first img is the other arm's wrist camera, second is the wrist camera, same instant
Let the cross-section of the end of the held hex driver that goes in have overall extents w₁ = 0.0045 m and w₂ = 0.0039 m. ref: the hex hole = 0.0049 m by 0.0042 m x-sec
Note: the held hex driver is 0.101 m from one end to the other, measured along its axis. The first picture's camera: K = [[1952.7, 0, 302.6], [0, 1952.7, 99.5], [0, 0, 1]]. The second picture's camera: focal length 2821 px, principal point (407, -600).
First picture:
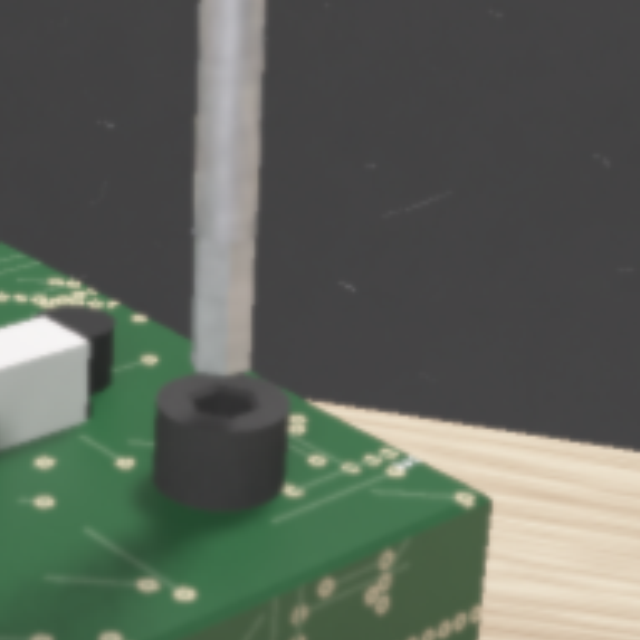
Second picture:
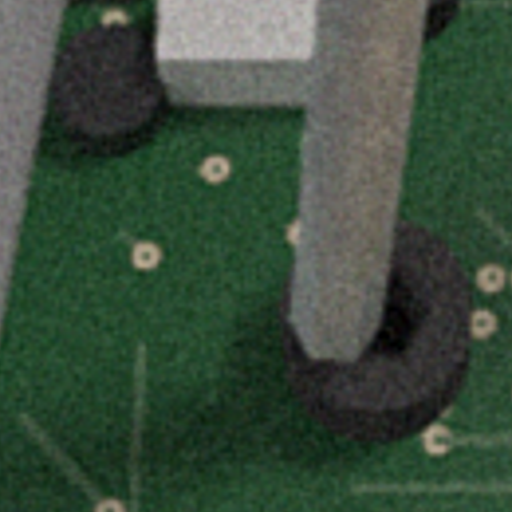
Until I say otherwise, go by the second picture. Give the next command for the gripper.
Swing the held hex driver's tail end 4° to the left and 6° nearer to the camera, pivoting on its lower end. Turn it 2° anticlockwise, as seen from its tail end. Shift the held hex driver 2 mm to the right and 2 mm further from the camera. Then slide it straight in.
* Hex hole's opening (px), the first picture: (223, 400)
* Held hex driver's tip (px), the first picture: (220, 369)
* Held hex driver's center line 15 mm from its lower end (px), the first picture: (227, 165)
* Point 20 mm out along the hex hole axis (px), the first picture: (238, 144)
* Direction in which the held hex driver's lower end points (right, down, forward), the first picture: [-0.04, 0.98, 0.18]
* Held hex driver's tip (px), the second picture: (334, 323)
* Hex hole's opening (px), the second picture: (376, 311)
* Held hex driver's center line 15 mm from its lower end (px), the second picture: (349, 194)
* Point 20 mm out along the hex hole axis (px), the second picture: (375, 180)
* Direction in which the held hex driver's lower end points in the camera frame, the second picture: [-0.06, 0.64, 0.76]
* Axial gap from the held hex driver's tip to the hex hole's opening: 4 mm
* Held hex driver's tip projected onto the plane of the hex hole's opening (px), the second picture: (335, 344)
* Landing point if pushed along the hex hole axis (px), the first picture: (217, 416)
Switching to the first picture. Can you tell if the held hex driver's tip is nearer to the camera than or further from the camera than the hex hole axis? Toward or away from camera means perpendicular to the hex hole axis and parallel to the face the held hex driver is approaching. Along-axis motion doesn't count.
Nearer
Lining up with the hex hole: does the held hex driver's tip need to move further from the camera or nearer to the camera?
Further
